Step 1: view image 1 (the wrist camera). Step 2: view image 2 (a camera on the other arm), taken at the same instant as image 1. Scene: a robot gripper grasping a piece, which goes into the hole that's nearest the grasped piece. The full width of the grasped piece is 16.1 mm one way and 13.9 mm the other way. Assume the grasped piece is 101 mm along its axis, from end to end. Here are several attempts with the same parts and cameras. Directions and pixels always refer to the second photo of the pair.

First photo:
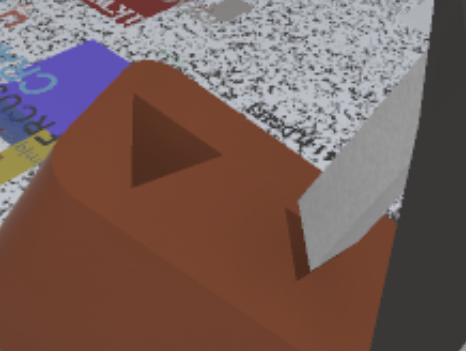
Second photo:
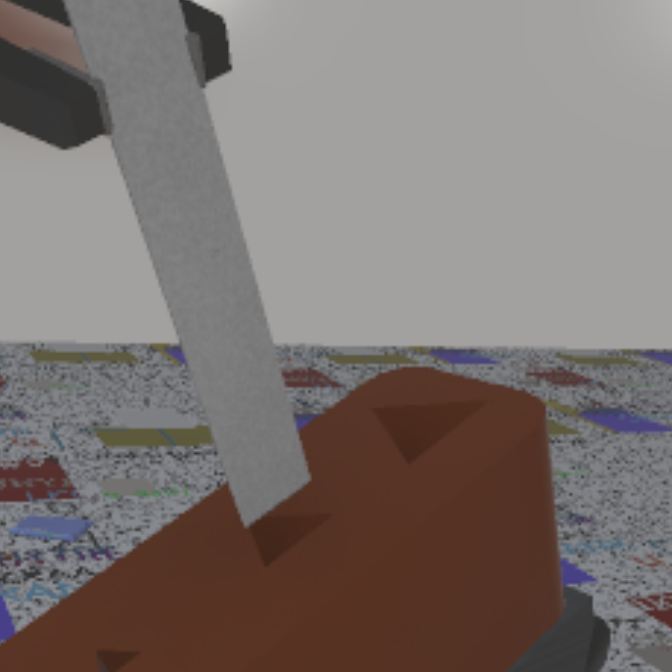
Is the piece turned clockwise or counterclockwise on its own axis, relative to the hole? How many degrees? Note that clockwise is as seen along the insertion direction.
0°
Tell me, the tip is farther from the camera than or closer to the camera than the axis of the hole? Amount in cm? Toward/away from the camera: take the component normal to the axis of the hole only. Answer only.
farther, 0.24 cm

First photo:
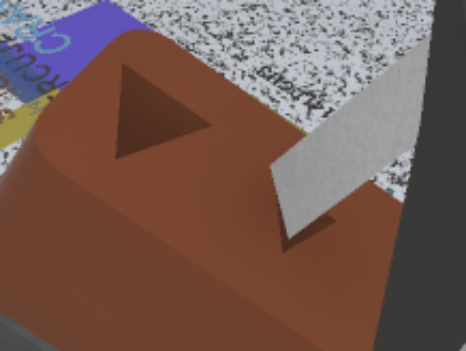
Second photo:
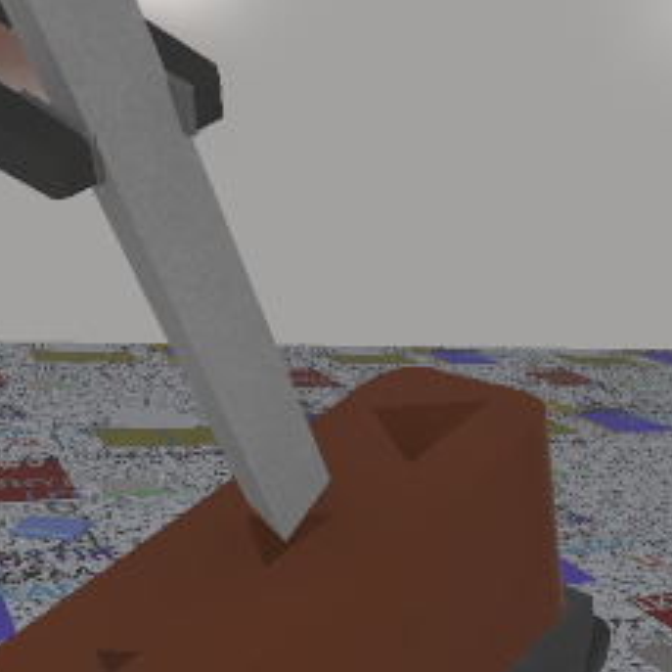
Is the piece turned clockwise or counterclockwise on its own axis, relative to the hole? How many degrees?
counterclockwise, 13°
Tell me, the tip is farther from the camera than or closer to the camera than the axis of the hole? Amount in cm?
farther, 0.17 cm
